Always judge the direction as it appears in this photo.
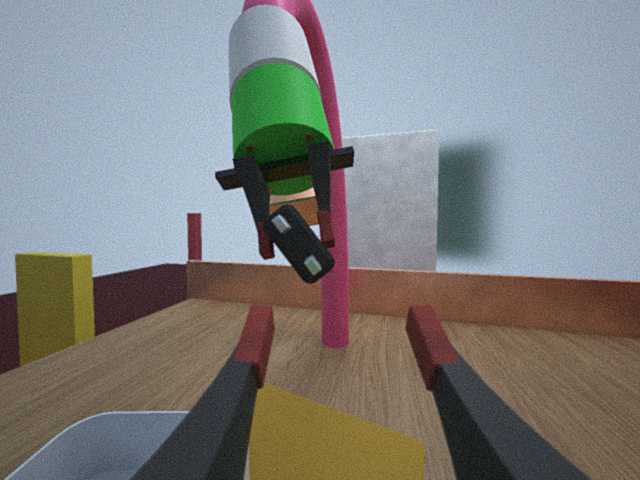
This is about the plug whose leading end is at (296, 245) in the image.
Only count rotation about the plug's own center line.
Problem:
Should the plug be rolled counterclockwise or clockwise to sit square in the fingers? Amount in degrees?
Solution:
Clockwise, 27°
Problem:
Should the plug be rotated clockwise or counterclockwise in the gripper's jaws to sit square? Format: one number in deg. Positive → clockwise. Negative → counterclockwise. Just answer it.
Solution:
27
